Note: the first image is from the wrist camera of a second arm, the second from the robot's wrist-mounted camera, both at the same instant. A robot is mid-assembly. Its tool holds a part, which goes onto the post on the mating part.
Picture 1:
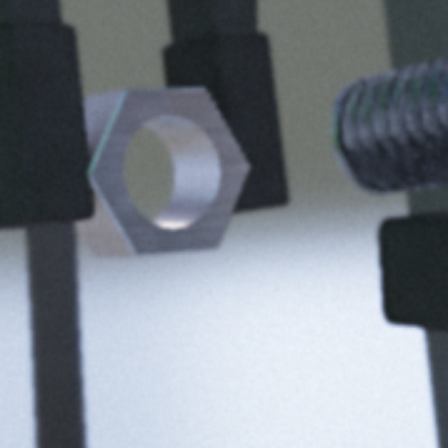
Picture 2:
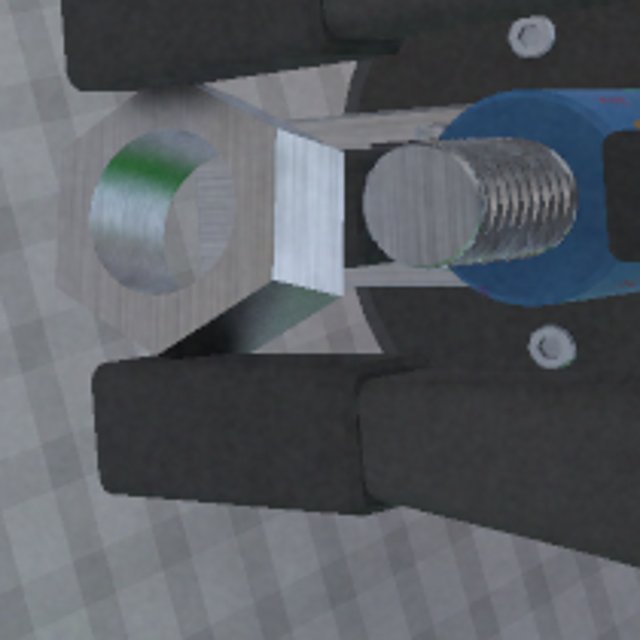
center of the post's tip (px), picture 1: (367, 137)
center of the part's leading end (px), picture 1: (172, 171)
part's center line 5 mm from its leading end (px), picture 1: (146, 173)
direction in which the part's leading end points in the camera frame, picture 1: [0.44, -0.12, -0.89]
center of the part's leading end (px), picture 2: (233, 231)
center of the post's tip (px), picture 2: (418, 205)
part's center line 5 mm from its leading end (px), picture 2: (191, 219)
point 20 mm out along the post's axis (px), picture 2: (262, 217)
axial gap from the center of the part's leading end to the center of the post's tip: 23.8 mm
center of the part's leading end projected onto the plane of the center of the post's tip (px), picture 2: (423, 215)
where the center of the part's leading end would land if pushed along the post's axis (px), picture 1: (360, 134)

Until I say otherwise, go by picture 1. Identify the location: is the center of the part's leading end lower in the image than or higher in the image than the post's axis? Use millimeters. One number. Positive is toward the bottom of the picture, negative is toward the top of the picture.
-0.4

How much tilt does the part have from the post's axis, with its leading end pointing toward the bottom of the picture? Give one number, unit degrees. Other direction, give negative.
3

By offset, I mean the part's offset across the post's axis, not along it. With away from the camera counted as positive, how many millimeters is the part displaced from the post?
-0.8 mm

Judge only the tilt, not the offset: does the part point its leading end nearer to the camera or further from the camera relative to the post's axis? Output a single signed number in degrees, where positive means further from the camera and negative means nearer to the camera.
-11

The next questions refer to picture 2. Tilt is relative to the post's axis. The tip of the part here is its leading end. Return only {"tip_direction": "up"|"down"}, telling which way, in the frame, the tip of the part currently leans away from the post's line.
{"tip_direction": "down"}
